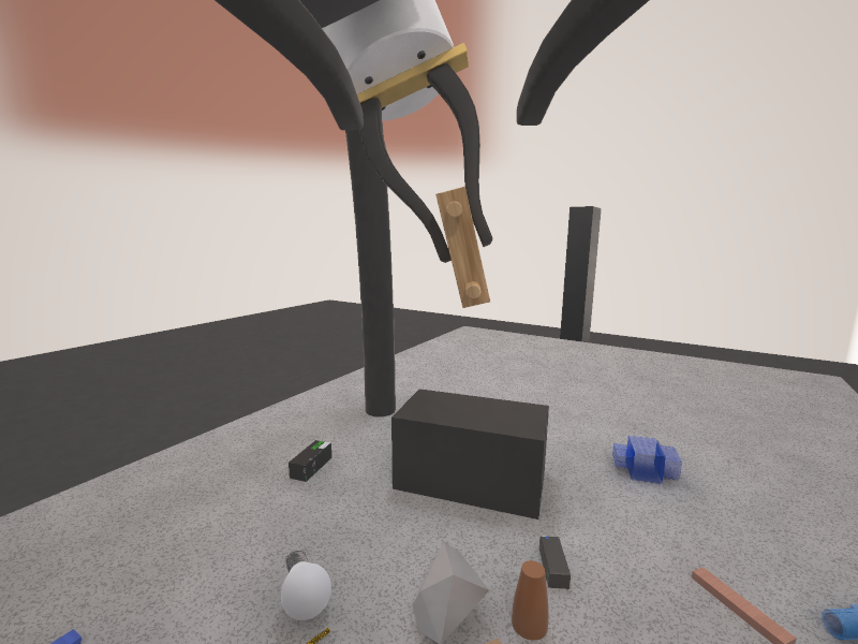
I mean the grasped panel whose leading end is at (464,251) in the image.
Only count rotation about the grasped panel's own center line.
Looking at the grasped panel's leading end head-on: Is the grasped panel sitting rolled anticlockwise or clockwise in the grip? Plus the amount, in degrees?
8.5° clockwise

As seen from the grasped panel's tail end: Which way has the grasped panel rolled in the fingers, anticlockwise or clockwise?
anticlockwise

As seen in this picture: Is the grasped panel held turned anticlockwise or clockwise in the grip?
clockwise
